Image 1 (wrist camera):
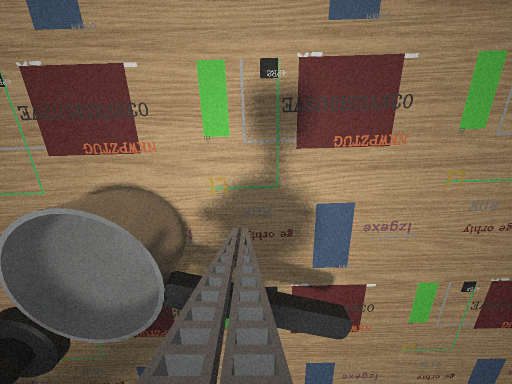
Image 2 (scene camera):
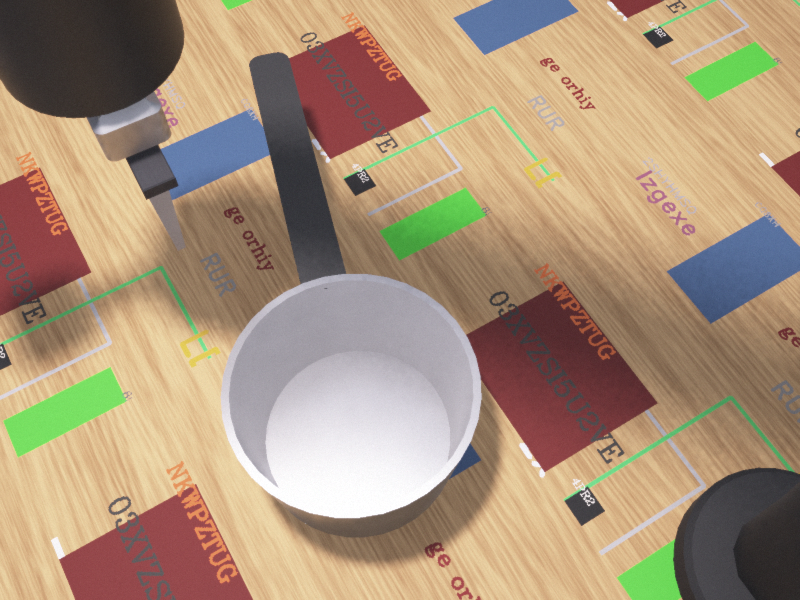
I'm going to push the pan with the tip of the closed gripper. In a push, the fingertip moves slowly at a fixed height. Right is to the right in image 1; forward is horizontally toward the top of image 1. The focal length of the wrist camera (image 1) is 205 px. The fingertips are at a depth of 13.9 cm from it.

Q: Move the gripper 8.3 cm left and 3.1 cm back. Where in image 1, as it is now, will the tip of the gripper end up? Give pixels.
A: (126, 269)

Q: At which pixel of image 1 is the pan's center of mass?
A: (131, 253)

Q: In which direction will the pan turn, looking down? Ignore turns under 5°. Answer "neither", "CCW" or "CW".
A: neither
